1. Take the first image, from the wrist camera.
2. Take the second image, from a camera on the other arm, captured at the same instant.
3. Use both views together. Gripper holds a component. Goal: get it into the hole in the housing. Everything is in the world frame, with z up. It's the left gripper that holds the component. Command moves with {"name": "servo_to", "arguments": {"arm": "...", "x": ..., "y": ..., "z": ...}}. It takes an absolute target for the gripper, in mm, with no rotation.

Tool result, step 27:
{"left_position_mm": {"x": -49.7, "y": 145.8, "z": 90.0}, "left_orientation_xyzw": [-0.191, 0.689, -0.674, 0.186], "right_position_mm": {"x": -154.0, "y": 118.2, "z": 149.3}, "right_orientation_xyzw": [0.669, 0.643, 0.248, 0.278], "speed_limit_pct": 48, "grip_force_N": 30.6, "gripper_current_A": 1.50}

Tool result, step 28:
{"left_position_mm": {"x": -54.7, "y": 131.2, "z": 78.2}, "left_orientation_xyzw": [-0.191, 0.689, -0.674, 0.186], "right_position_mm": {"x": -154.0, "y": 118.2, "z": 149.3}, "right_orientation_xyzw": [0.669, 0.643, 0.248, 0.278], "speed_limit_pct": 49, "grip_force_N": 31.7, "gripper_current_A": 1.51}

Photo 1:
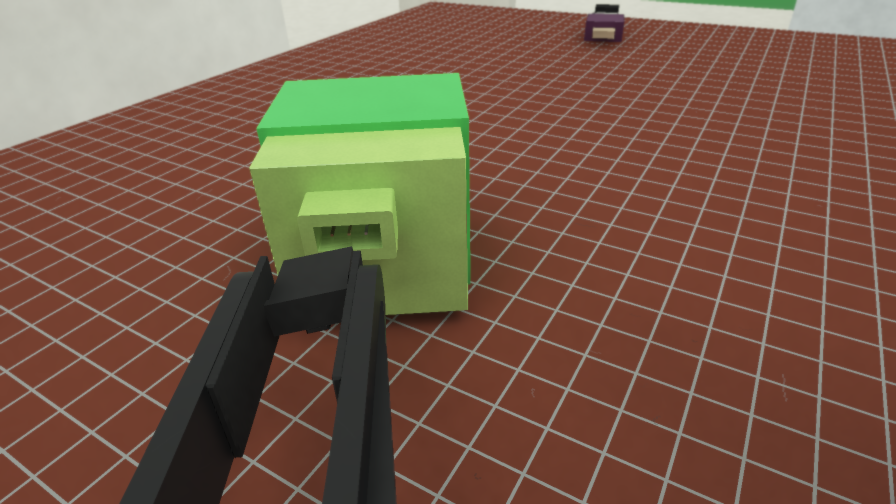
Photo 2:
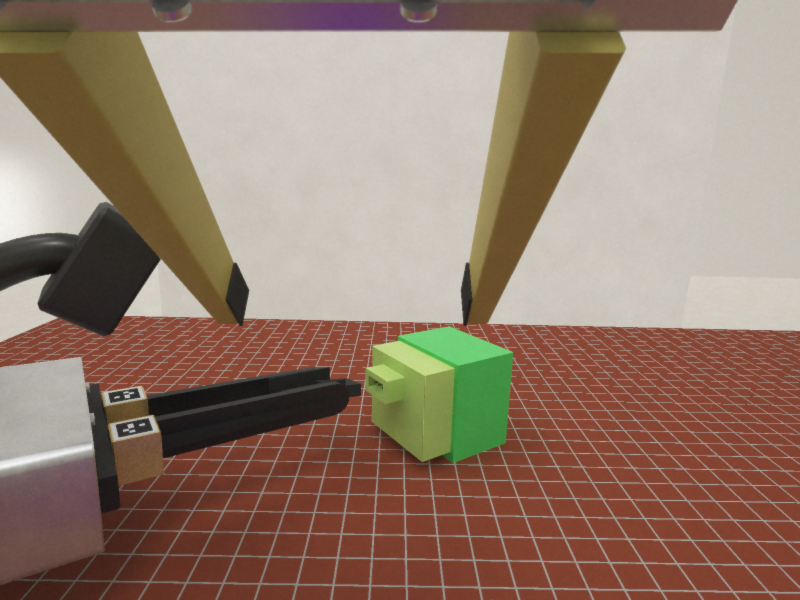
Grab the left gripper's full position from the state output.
{"x": -54.7, "y": 131.2, "z": 78.2}

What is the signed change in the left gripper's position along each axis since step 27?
{"x": -5.0, "y": -14.6, "z": -11.8}

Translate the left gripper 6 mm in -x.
{"name": "servo_to", "arguments": {"arm": "left", "x": -60.7, "y": 131.2, "z": 78.2}}
